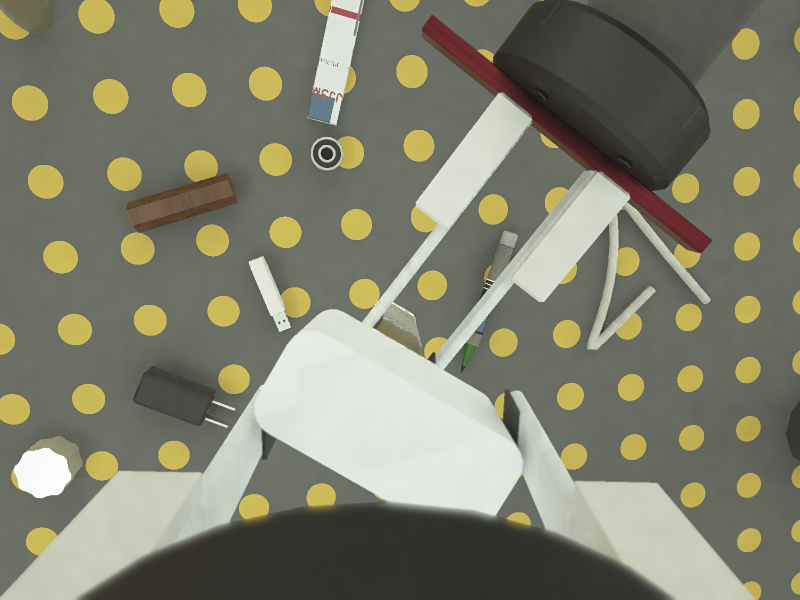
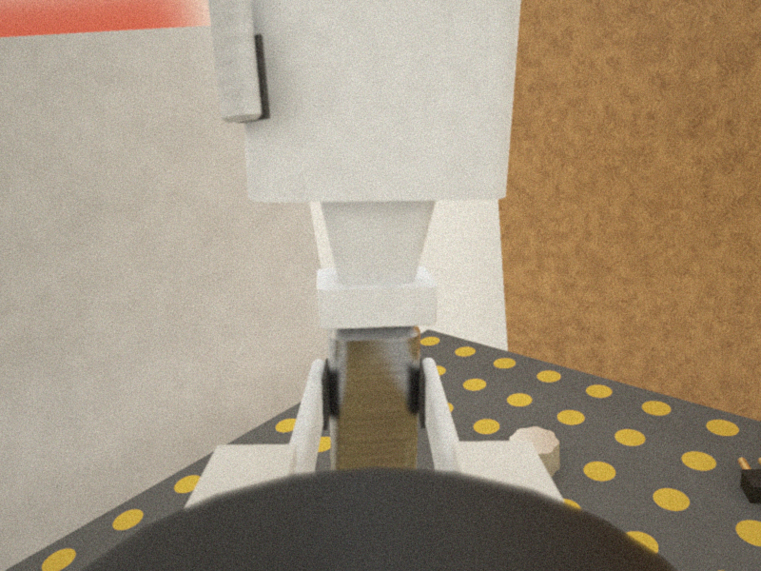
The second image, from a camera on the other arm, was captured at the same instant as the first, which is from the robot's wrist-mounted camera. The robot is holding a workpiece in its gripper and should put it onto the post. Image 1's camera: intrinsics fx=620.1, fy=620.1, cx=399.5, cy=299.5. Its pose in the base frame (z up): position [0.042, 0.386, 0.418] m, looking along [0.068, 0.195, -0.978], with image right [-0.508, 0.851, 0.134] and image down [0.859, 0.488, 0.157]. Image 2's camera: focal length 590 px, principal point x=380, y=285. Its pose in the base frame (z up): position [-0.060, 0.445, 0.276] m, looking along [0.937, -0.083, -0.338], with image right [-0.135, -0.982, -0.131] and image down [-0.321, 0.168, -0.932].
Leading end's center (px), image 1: x=392, y=368
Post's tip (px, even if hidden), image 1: x=393, y=366
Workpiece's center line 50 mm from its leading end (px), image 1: x=390, y=408
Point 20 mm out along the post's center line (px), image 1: x=393, y=380
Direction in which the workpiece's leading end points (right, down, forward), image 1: [0.00, -0.09, 1.00]
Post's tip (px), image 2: x=374, y=322
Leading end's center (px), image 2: x=375, y=314
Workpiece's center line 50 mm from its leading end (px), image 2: x=377, y=107
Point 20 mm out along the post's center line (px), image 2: x=374, y=245
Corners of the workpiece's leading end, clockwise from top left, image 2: x=317, y=305, x=423, y=301, x=437, y=325, x=320, y=330
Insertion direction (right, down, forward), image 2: [-0.01, 0.95, 0.31]
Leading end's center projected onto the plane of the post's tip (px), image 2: x=375, y=322
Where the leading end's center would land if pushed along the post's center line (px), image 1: x=392, y=367

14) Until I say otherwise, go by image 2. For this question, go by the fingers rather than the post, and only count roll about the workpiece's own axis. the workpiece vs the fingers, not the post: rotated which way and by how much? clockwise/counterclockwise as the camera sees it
clockwise, 29.0°

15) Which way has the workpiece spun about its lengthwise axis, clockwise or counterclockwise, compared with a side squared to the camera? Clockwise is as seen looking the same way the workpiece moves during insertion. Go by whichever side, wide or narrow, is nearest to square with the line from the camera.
Counterclockwise

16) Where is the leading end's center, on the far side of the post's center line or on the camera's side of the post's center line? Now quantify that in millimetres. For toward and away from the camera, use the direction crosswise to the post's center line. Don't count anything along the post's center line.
0 mm

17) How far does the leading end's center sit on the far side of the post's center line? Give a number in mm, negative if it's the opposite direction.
0
